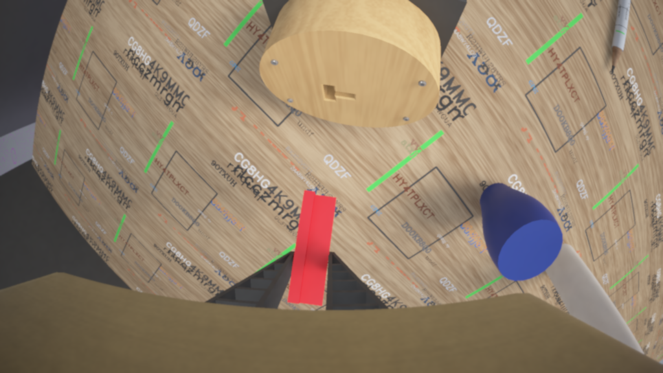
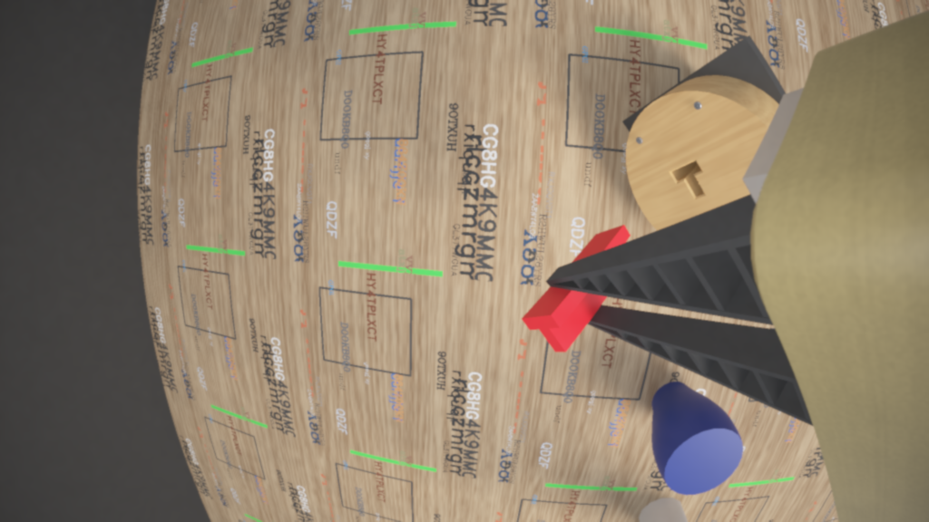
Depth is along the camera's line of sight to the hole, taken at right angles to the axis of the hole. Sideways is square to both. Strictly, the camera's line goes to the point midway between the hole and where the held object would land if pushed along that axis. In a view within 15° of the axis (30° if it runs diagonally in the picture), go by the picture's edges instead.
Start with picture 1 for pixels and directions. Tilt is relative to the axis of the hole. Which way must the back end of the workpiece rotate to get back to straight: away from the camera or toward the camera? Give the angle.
Away from the camera, 8°
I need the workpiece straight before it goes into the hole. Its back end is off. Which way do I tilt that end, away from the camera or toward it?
Away from the camera.
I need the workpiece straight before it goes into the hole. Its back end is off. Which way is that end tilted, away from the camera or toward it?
Toward the camera.
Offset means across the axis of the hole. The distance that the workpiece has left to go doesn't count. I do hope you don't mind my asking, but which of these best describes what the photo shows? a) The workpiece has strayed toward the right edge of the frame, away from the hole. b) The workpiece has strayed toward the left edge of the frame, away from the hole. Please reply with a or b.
a
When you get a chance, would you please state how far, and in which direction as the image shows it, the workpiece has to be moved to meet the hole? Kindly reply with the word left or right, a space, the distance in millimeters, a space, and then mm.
left 1.6 mm
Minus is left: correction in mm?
-1.6 mm
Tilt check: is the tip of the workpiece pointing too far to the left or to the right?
left
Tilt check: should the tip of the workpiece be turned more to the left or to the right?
right
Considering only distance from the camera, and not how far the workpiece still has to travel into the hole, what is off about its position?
It is too far from the camera
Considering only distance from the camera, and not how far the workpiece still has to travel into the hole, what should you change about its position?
Move it closer to the camera
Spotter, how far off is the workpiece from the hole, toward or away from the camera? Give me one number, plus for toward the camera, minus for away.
-12.1 mm
